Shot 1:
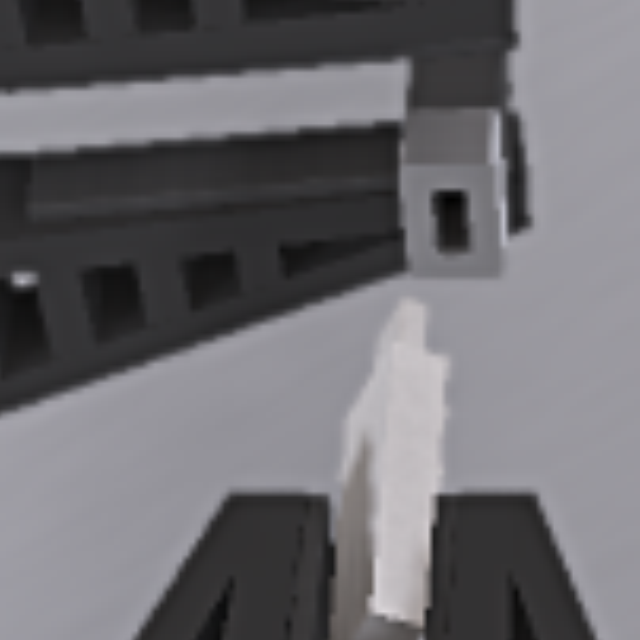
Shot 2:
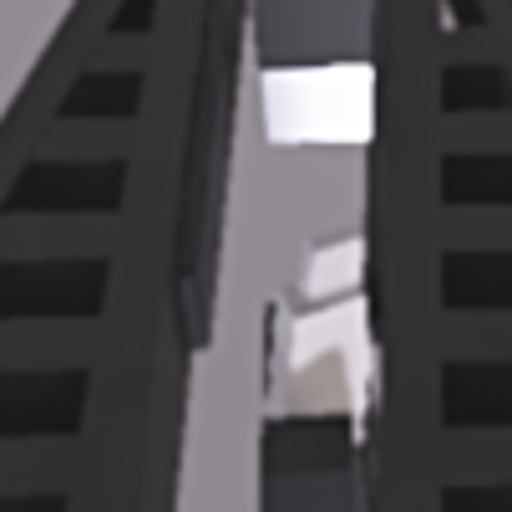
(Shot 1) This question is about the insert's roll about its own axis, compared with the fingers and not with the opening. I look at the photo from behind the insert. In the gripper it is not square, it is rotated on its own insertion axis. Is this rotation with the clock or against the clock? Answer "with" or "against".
with

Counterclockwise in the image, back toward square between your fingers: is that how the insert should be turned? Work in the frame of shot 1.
Yes

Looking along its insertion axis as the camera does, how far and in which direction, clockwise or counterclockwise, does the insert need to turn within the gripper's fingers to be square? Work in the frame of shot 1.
It needs to turn 26° counterclockwise in the fingers.

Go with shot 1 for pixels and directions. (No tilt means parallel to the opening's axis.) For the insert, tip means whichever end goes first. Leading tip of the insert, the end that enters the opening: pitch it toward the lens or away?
Away

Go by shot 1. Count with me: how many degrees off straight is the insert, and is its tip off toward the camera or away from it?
8 degrees, toward the camera.

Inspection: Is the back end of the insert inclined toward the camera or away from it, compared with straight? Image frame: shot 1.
The back end is inclined 8° away from the camera.

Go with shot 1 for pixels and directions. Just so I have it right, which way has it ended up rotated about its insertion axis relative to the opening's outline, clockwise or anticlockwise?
Clockwise

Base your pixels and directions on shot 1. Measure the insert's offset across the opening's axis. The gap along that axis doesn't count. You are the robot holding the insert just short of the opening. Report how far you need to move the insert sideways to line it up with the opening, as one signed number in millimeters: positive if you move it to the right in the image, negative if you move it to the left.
+2.6 mm
